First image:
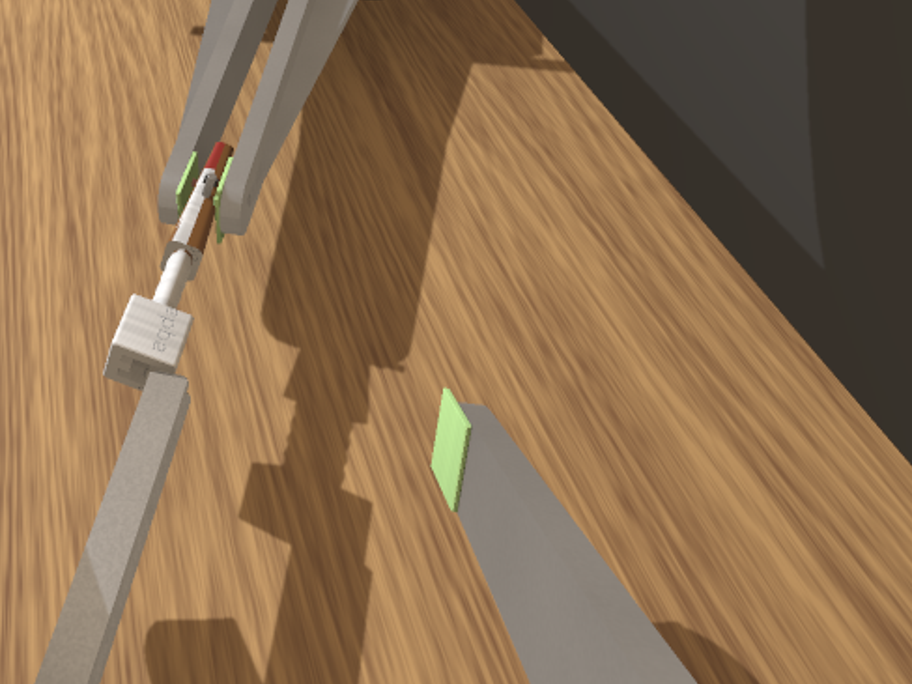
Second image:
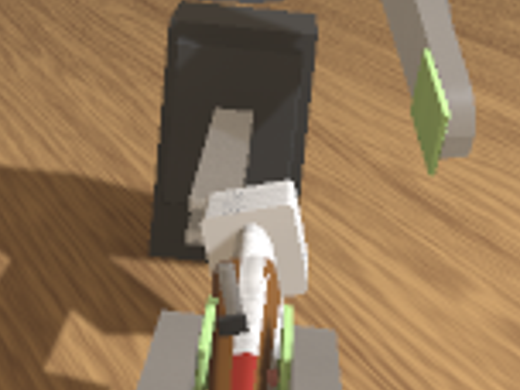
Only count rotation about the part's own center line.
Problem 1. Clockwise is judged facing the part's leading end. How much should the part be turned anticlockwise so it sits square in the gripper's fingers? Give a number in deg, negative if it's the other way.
17
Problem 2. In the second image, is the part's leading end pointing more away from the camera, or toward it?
away
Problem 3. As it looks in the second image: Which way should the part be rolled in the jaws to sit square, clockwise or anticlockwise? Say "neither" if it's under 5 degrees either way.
clockwise
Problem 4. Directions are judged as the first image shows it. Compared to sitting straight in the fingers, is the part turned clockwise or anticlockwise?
clockwise
